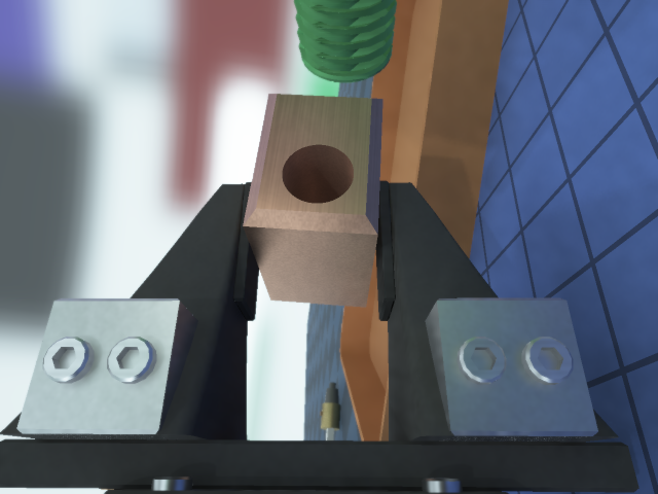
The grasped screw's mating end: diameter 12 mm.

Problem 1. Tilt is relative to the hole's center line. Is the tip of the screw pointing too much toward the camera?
Yes
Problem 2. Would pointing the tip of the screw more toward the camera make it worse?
Yes
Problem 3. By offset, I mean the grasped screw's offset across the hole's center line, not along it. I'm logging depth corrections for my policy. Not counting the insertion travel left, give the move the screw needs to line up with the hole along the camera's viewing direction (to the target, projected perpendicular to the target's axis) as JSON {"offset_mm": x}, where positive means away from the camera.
{"offset_mm": -1}
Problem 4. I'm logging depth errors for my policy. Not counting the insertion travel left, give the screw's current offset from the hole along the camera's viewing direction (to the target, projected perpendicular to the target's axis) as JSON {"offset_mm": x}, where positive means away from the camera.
{"offset_mm": 1}
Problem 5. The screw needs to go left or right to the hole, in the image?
Left
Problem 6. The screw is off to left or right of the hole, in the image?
Right
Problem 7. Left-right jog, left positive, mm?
5 mm
